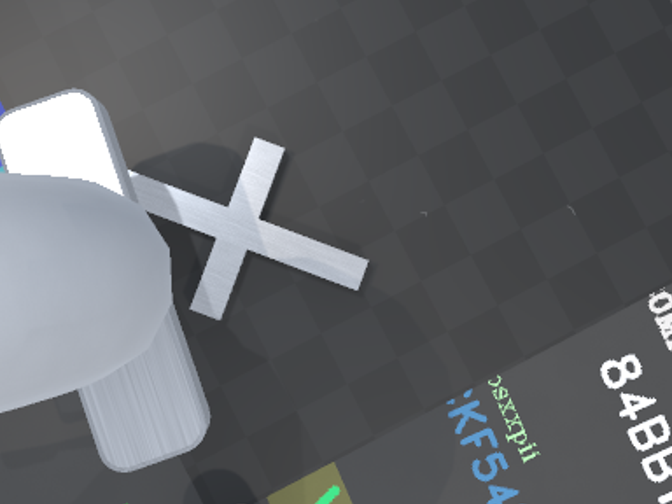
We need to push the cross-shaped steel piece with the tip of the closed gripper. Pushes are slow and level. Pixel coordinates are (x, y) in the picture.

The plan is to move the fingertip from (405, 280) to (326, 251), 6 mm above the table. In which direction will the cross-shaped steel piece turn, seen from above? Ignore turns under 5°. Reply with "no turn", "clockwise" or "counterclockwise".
no turn
